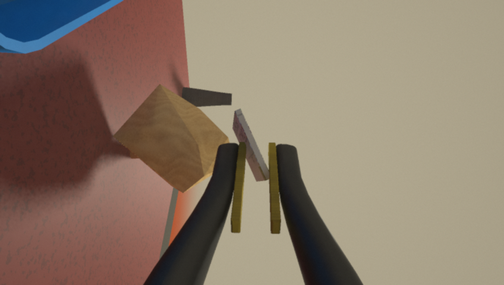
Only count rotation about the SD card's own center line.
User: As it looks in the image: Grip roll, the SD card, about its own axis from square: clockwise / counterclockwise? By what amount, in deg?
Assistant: 26° counterclockwise

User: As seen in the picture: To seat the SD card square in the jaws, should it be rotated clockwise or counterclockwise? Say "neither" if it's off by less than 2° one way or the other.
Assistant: clockwise

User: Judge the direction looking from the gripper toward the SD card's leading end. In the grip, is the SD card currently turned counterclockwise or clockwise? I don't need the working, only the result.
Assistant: counterclockwise

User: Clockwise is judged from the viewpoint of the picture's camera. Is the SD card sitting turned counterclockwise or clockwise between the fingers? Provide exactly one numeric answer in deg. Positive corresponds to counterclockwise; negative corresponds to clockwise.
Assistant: 26
